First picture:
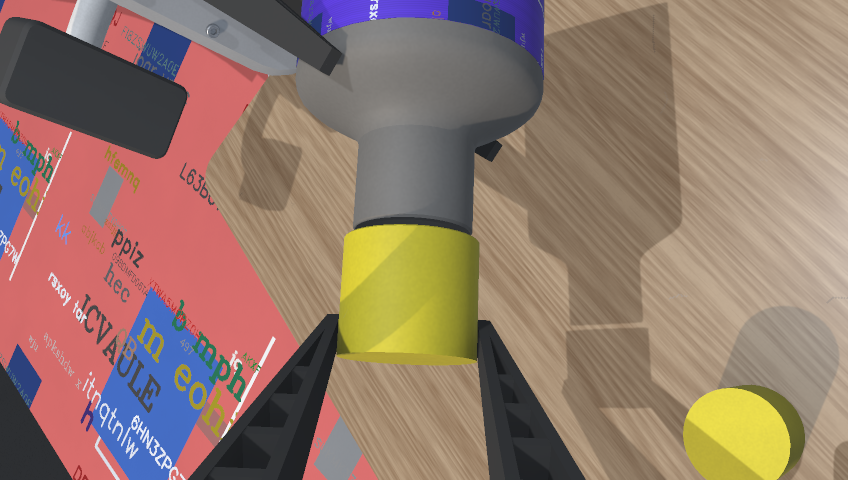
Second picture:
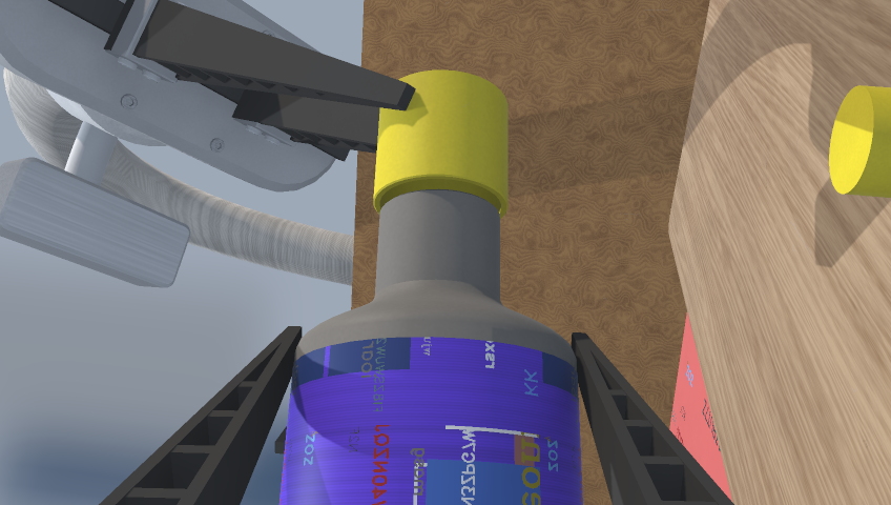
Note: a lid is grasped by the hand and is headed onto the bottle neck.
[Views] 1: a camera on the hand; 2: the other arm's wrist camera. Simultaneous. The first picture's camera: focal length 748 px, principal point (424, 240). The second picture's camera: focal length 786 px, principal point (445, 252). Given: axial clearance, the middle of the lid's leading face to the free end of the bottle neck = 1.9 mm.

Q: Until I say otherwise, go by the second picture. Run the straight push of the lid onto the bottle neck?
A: Yes. It's lined up and straight, so guide it straight on.
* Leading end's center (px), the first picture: (412, 241)
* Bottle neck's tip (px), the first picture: (412, 232)
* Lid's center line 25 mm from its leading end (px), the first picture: (406, 358)
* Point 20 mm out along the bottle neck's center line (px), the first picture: (408, 324)
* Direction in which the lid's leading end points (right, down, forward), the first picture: [0.04, -0.97, 0.24]
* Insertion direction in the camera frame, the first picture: [0.04, -0.97, 0.24]
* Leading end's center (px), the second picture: (440, 207)
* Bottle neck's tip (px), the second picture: (439, 215)
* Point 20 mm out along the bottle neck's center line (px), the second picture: (442, 135)
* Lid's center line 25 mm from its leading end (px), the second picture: (444, 108)
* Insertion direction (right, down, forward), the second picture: [-0.02, 0.92, -0.38]
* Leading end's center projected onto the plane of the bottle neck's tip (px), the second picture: (440, 215)
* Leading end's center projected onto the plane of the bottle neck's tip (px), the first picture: (412, 232)

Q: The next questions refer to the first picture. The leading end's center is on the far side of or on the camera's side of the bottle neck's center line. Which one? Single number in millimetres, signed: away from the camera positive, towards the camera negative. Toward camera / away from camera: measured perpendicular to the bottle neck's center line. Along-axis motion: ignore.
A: +0.1

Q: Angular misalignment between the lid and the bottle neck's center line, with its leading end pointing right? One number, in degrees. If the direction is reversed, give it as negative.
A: 0
